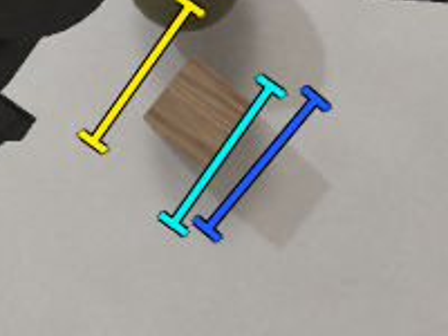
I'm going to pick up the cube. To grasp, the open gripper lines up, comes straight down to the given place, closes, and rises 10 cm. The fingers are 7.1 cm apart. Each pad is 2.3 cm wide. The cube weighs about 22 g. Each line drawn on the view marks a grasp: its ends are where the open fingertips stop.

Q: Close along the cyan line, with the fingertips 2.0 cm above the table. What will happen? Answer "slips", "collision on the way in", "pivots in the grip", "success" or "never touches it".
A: success
